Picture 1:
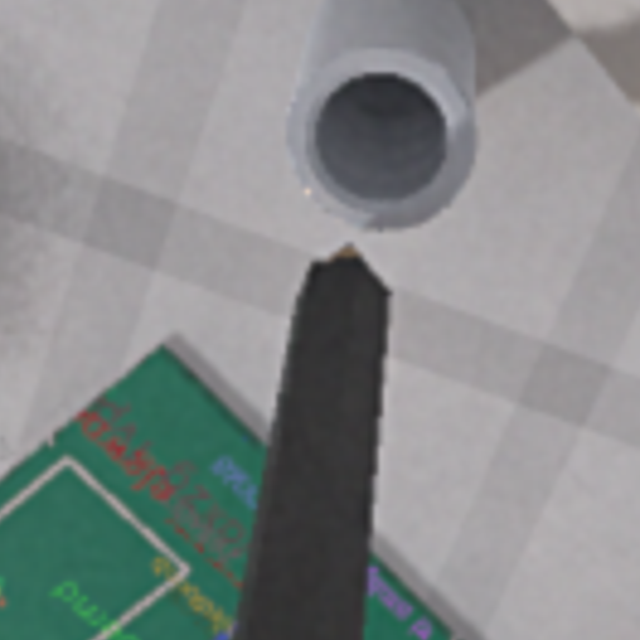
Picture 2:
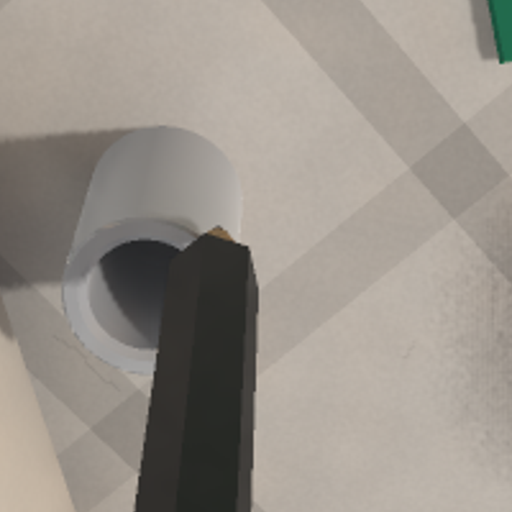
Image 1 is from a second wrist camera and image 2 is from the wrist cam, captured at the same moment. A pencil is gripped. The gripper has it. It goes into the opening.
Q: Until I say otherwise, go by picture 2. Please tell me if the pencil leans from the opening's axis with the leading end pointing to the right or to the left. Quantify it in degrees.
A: 1° left
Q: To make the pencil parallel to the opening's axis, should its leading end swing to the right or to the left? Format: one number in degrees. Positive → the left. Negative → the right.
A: -1
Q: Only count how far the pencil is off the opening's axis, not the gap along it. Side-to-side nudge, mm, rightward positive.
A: -6.6 mm
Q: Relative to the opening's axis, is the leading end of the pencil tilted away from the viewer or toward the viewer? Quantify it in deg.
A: 1° away
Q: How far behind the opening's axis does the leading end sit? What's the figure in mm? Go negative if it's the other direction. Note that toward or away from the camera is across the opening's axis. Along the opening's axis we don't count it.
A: -9.8
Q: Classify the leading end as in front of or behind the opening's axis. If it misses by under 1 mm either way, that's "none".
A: In front
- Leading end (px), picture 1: (349, 247)
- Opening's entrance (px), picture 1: (381, 141)
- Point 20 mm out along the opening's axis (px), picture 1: (374, 208)
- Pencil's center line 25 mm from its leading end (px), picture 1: (336, 346)
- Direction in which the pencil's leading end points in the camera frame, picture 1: [-0.03, -0.53, 0.85]
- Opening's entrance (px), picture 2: (147, 299)
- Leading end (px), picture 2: (218, 229)
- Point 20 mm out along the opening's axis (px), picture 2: (133, 375)
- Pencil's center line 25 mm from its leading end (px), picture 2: (210, 319)
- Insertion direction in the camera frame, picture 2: [-0.05, -0.50, 0.86]
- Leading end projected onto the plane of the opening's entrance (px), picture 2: (218, 229)
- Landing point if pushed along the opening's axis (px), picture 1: (349, 246)
